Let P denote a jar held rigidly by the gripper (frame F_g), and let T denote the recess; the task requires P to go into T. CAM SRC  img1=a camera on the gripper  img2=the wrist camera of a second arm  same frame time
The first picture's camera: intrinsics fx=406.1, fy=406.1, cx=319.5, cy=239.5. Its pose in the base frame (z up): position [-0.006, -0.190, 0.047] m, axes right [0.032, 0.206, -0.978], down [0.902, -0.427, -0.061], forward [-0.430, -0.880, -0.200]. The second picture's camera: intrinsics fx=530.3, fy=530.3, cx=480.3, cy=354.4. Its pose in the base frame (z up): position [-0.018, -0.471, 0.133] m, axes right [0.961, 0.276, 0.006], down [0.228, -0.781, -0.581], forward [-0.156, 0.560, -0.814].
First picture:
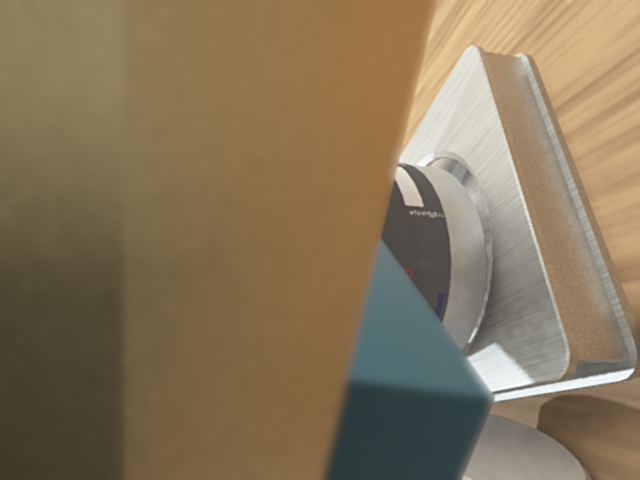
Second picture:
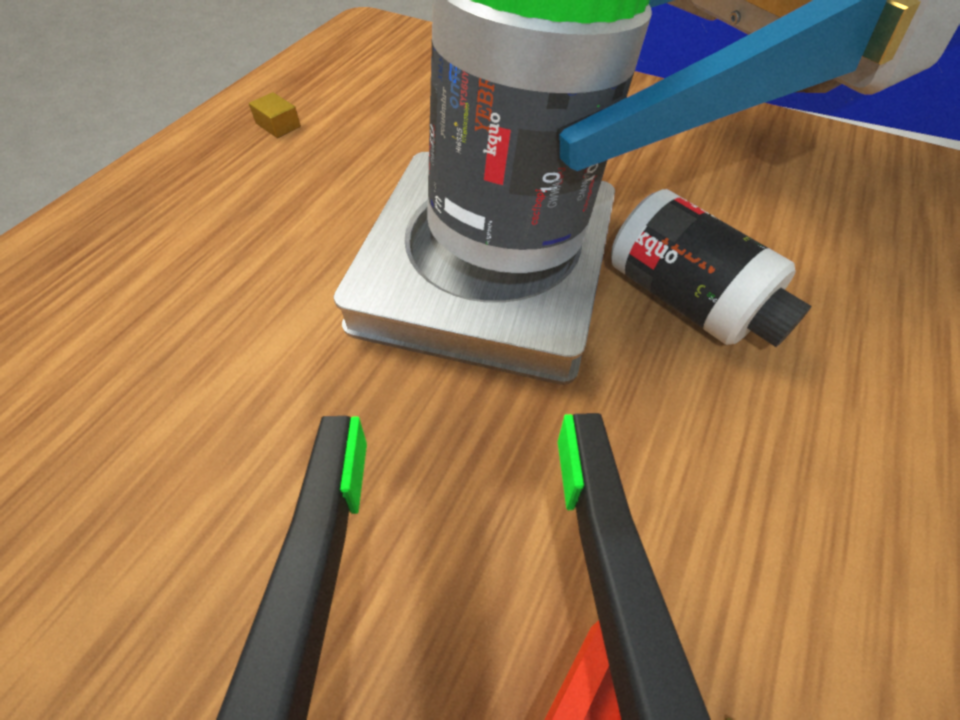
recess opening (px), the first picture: (426, 259)
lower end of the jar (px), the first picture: (421, 266)
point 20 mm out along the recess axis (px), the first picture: (370, 256)
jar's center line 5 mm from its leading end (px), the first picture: (408, 266)
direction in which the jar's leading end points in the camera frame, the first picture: [0.95, 0.05, 0.32]
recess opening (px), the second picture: (493, 235)
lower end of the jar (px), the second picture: (505, 224)
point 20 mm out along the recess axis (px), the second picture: (494, 195)
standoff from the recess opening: 4.0 mm
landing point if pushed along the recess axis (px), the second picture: (505, 231)
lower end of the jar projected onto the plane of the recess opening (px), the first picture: (432, 267)
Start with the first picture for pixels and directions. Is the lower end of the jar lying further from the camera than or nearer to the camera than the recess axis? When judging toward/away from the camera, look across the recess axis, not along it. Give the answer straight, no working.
nearer
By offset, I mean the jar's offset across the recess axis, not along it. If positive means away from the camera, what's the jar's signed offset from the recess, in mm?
-5.1 mm
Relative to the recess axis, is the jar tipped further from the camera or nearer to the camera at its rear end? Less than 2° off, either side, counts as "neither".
nearer
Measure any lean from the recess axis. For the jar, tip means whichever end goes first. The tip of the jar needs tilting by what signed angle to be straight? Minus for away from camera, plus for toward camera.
+7°
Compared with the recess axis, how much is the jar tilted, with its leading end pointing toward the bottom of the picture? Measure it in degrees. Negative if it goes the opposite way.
-1
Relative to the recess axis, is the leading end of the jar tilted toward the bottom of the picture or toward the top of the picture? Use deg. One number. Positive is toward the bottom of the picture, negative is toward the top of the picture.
-1
